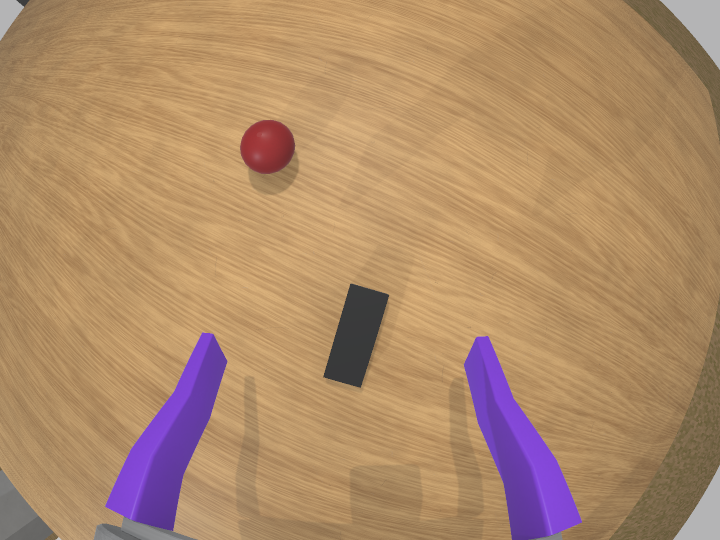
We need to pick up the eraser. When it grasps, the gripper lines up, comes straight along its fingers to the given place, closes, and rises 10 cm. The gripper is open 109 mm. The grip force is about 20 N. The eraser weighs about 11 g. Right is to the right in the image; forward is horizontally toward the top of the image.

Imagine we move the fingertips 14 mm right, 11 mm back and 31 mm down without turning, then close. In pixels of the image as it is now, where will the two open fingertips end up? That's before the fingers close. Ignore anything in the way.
(271, 357) and (472, 357)

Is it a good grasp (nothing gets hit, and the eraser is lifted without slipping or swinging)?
Yes

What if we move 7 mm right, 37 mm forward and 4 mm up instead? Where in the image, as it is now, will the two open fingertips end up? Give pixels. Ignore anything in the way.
(229, 263) and (490, 265)
